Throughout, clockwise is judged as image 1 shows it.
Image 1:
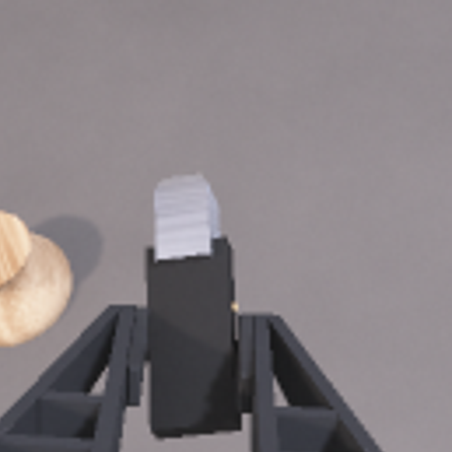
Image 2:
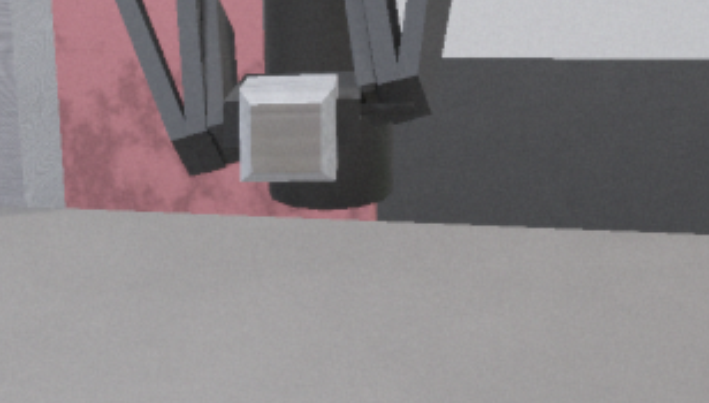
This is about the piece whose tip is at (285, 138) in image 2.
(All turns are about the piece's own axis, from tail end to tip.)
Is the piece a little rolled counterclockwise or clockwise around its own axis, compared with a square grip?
counterclockwise
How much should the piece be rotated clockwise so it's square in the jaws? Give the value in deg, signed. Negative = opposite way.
+14
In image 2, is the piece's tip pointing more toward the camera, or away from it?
toward
